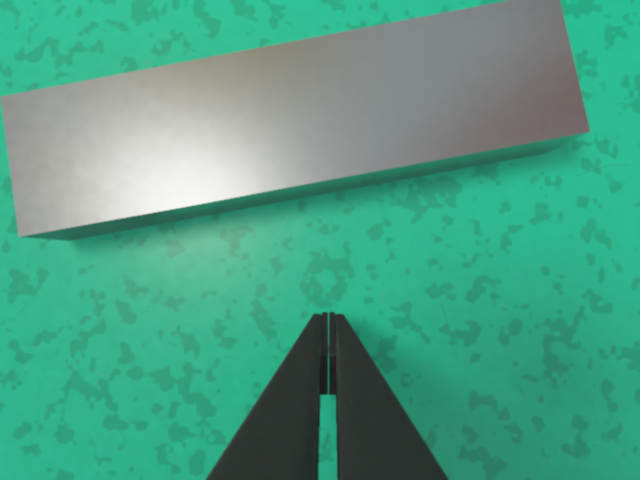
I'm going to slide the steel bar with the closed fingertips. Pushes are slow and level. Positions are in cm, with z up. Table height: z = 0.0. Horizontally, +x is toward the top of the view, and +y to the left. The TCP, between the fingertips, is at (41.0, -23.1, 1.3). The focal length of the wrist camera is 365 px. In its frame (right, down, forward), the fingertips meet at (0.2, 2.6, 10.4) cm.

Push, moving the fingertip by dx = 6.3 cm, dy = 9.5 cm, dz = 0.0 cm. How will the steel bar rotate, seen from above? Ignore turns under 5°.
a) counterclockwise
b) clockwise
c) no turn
b
